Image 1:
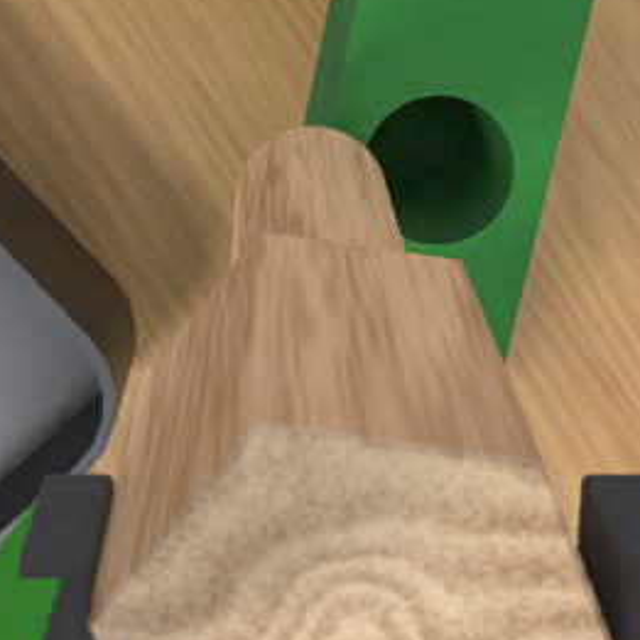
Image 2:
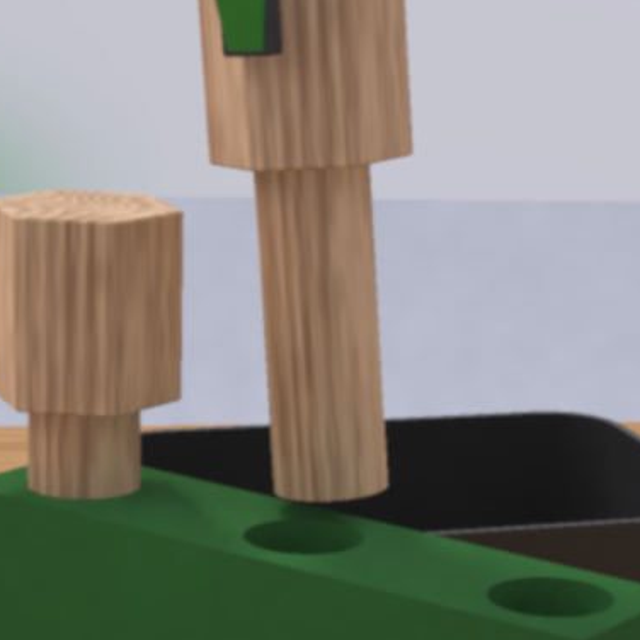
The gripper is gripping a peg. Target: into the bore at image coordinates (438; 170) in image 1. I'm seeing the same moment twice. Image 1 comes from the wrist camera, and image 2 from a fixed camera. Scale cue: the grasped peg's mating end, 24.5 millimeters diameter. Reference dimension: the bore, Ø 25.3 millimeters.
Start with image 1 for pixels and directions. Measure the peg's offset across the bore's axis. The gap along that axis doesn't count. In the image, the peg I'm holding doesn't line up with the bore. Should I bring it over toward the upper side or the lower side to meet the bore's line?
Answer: upper

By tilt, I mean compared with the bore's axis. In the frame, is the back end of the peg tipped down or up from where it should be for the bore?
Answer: down

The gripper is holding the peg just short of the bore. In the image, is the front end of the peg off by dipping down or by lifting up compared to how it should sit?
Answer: up

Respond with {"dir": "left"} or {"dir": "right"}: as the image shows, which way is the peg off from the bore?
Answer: {"dir": "left"}
